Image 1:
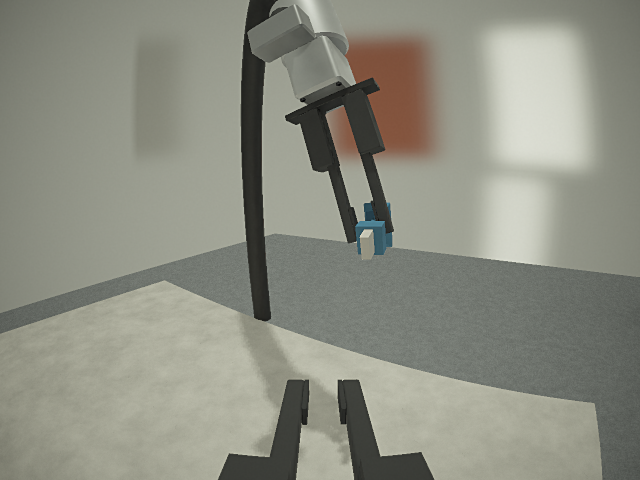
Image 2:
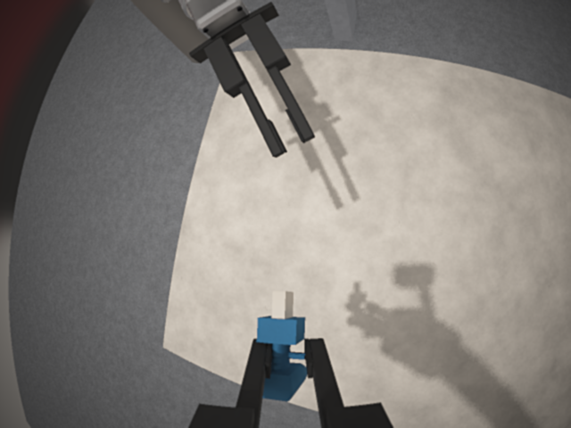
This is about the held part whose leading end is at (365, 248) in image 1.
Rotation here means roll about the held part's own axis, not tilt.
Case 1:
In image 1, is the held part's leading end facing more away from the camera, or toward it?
toward
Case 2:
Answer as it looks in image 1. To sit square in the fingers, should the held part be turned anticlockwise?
yes
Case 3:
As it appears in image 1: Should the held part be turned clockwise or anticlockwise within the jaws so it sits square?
anticlockwise
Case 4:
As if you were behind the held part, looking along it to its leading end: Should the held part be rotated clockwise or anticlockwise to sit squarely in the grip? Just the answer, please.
clockwise
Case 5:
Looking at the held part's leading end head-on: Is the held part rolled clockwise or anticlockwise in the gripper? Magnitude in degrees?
clockwise, 15 degrees
